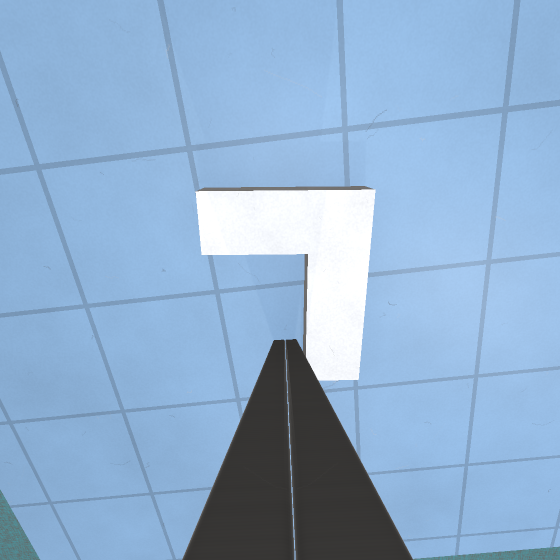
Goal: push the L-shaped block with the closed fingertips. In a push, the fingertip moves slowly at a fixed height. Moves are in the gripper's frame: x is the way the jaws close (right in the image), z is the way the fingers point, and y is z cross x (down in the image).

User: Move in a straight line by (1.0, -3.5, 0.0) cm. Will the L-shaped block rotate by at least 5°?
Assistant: Yes.
